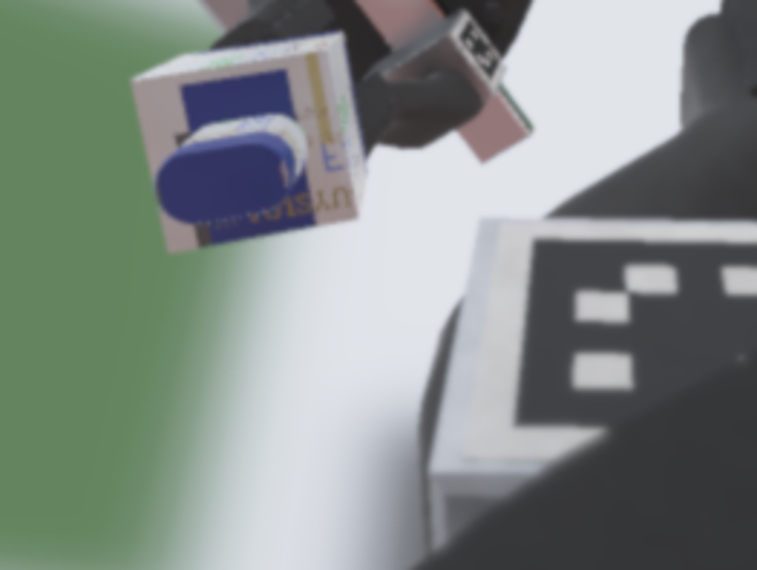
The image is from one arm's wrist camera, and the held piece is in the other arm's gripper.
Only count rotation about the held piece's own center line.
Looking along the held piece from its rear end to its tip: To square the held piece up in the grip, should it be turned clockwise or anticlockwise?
clockwise
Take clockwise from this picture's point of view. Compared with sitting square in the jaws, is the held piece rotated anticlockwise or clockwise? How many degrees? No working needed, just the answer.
clockwise, 27°
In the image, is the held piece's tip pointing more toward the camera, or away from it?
toward
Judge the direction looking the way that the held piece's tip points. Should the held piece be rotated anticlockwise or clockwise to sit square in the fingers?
clockwise
